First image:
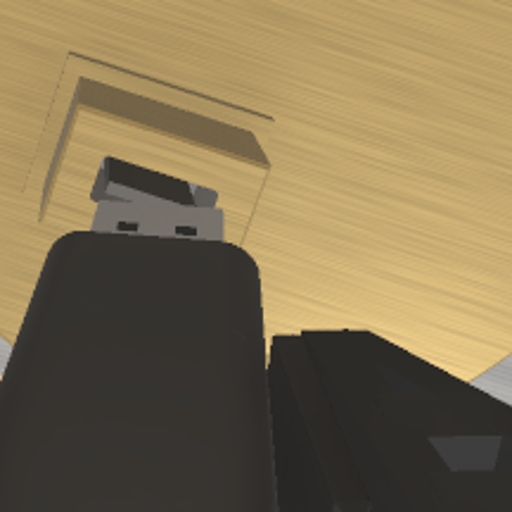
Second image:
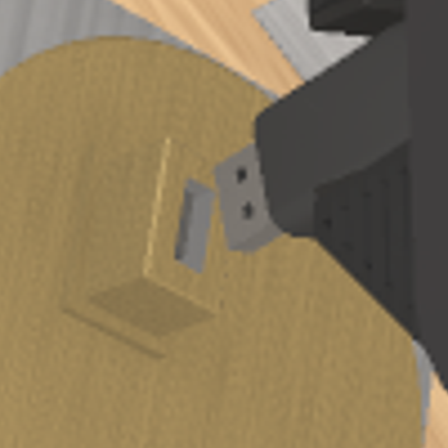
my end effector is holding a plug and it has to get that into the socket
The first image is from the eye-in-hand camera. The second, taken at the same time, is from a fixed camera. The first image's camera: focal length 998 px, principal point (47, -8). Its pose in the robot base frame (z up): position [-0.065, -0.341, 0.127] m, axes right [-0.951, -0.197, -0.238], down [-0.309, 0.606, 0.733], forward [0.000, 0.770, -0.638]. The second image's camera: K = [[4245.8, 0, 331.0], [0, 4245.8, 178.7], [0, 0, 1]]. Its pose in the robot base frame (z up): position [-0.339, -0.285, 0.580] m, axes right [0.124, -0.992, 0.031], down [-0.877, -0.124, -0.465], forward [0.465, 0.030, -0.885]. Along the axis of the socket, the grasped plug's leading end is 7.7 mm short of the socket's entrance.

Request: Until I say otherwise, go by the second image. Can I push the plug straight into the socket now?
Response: No. Swing the plug's back end 7.9 degrees toward the bottom of the picture, pivoting on its tip. Twist it 17.4 degrees clockwise, as seen from its back end. Then push it straight in.
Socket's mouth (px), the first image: (153, 196)
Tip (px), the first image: (159, 224)
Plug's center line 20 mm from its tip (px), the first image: (144, 336)
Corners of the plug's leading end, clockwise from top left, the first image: (98, 198), (223, 207), (221, 251), (97, 241)
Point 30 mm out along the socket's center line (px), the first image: (177, 334)
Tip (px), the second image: (232, 210)
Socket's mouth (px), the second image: (194, 225)
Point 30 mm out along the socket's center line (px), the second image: (348, 165)
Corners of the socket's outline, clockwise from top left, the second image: (186, 175), (215, 191), (202, 274), (173, 259)
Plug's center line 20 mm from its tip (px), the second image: (325, 151)
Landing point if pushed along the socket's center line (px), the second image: (193, 225)
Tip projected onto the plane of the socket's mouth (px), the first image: (155, 197)
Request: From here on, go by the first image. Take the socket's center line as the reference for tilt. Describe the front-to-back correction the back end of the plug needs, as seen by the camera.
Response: Leaning toward the camera
